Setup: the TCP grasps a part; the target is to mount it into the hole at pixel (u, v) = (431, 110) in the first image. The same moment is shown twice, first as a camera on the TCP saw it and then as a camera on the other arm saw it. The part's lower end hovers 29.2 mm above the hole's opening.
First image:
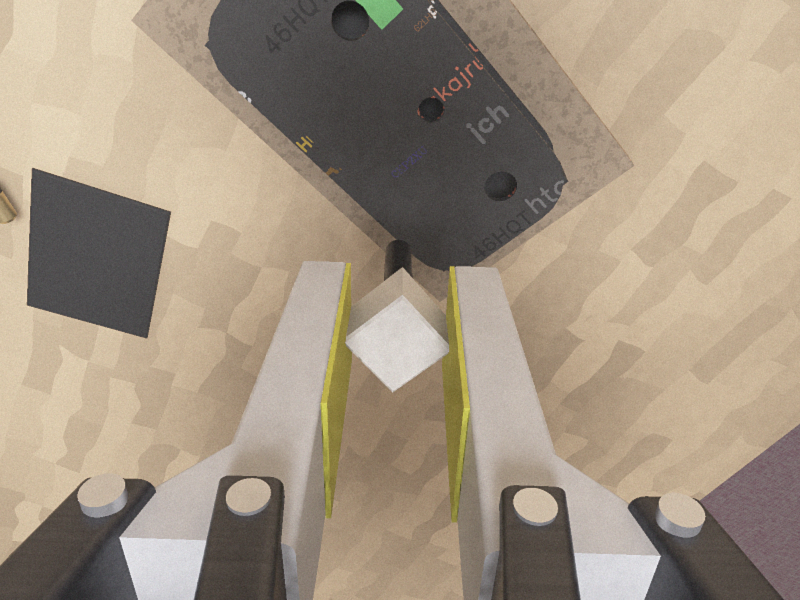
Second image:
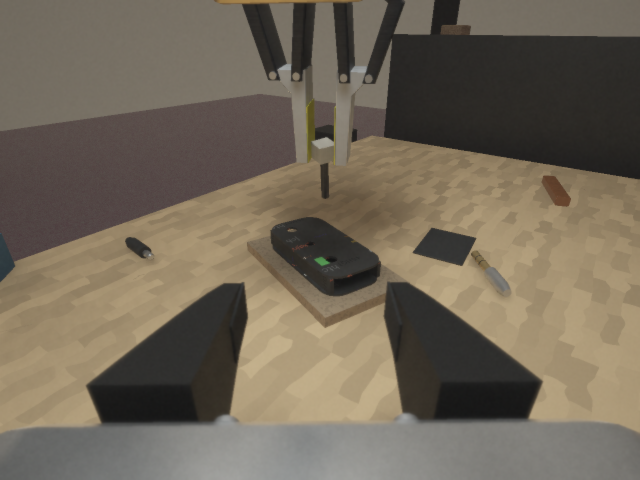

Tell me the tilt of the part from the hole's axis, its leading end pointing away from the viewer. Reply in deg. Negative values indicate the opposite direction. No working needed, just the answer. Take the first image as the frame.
11

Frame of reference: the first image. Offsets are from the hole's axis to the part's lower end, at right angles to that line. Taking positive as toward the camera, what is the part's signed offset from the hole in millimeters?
-22.2 mm

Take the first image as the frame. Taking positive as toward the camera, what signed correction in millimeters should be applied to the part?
+22.2 mm

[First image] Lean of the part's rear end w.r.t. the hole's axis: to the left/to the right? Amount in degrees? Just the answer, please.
Right, 1°

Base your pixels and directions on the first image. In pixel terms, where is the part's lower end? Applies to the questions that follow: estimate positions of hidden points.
(398, 250)

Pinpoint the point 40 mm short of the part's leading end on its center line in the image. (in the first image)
(397, 333)

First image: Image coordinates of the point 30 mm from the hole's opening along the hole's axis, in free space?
(434, 163)

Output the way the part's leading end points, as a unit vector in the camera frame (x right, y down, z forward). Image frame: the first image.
[0.00, -0.44, 0.90]

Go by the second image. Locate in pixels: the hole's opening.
(310, 243)

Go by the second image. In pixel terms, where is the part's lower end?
(325, 197)

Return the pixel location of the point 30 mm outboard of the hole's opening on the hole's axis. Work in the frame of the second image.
(310, 206)

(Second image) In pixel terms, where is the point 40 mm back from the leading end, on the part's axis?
(323, 148)

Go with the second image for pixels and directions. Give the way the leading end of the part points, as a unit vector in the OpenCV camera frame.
[0.03, 0.77, 0.63]

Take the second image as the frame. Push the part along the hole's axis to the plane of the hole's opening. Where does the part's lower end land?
(324, 231)

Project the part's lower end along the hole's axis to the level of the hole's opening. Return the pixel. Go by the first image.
(400, 191)
